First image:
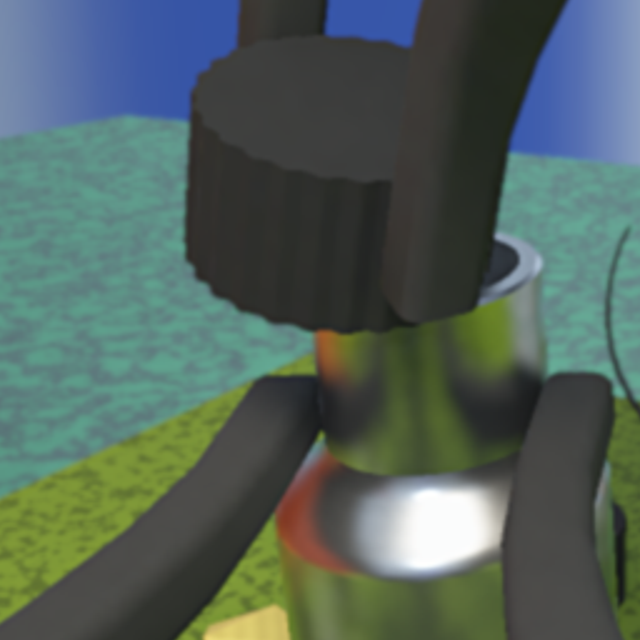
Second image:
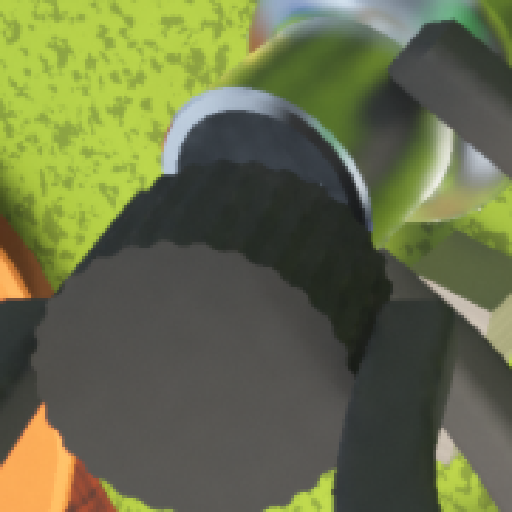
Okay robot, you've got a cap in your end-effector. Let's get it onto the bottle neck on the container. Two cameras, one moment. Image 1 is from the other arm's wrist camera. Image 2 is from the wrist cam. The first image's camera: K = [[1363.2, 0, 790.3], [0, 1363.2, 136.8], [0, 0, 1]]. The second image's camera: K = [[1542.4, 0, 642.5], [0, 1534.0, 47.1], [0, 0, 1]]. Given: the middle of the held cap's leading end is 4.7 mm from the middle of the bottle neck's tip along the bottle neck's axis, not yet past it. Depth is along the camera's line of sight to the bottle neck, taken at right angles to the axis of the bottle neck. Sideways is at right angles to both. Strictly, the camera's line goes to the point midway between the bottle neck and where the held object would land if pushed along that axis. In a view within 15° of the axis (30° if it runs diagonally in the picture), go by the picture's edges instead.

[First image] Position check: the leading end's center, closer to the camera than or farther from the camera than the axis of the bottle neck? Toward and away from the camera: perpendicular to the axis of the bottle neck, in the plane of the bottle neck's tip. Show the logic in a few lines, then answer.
The first image: leading end at [342, 245], bottle neck at [425, 266]
The second image: leading end at [247, 292], bottle neck at [262, 197]
Let g be the gap along the axis, d the offset away from the first image's camera, and s the offset to the right in the first image
s ≈ -8.2 mm
In the first image it looks 3.2 mm out along the axis: 0.93 g + 0.36 d + 0.01 s = 3.2
In the second image it looks 6.2 mm across the axis (down is positive): -0.92 d - 0.4 s = 6.2
Solving: g = 4.8 mm, d = -3.2 mm
=> closer
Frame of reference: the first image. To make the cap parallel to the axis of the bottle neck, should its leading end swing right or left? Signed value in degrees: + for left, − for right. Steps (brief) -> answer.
Leading end at [342, 245]
10 mm back along its center line: [351, 164]
If it were straight, that would be at [332, 155]
The difference has a component of 18.9 px right
At about 10.28 px/mm, that's 18.9 / 10.28 = 1.8 mm
Its rear end leans asin(1.8 / 10) = 10° that way, so its leading end points left
=> -10
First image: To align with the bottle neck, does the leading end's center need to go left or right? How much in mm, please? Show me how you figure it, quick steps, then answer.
Leading end at [342, 245], bottle neck at [425, 266]
Gap along the axis ≈ 4.7 mm
Pushed straight on, it lands at [347, 287]
Its miss has a component of 79.6 px left
Scale that way ≈ 9.68 px/mm
Offset = 79.6 / 9.68 = 8.2 mm
=> right, 8.2 mm
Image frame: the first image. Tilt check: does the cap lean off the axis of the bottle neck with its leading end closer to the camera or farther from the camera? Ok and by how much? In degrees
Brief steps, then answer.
If it were straight, the cap would be seen about 70° from end-on
It's seen about 56° from end-on
Its rear end leans 70 - 56 = 14° closer to the camera, so its leading end points farther from the camera
=> farther, 14°
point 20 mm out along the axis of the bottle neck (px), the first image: [408, 90]
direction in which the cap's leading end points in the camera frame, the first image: [-0.24, 0.87, 0.44]
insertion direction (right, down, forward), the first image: [0.01, 0.96, 0.29]
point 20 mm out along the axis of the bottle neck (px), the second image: [144, 304]
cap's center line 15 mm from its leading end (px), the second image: [201, 373]
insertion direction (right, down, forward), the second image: [0.34, -0.41, 0.85]
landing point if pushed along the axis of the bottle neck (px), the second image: [272, 268]
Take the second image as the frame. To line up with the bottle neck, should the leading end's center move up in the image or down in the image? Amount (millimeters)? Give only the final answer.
up, 6.1 mm
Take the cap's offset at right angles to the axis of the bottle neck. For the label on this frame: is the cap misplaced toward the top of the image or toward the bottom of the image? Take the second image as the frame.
Bottom
